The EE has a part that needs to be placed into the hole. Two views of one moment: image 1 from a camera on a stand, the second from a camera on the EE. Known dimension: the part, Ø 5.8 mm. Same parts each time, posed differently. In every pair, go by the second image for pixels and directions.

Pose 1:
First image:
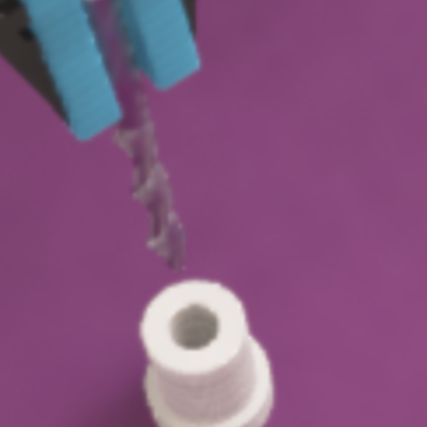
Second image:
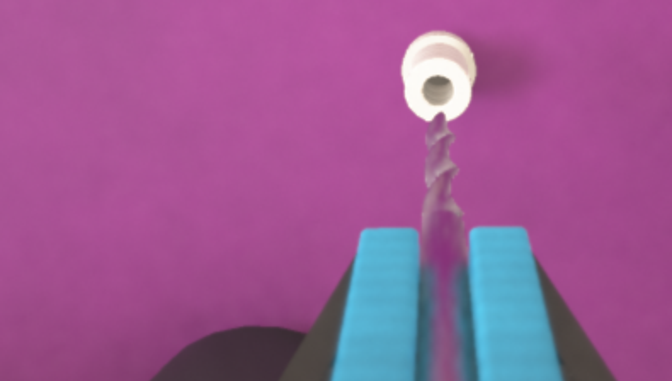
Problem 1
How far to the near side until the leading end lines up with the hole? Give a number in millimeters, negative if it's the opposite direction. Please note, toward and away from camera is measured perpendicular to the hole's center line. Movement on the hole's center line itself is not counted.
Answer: -0.3

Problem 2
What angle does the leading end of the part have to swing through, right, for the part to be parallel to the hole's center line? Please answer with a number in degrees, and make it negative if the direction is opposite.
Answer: 1

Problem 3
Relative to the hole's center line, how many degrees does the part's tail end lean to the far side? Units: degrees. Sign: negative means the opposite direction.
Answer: 0
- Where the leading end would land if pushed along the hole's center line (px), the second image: (441, 90)
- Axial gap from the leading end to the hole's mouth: 23.9 mm

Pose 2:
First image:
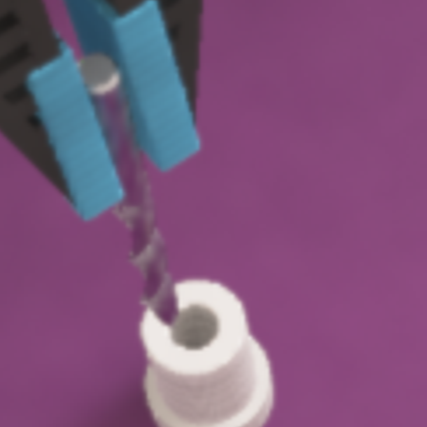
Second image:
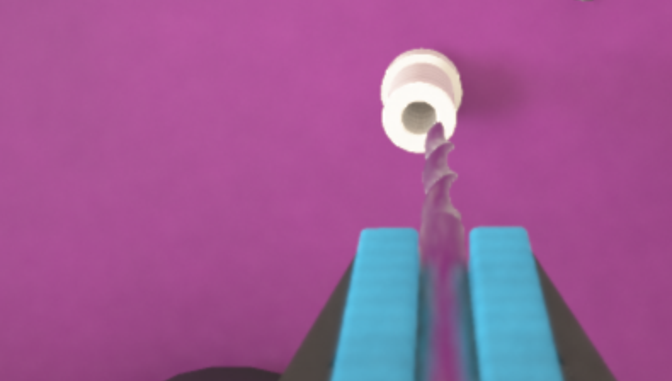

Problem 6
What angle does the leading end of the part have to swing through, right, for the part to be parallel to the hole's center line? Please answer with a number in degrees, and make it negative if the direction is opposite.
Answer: 0

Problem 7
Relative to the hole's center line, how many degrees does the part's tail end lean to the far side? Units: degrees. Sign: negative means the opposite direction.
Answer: -3
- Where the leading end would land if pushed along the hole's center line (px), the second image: (438, 118)
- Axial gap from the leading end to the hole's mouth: 9.3 mm
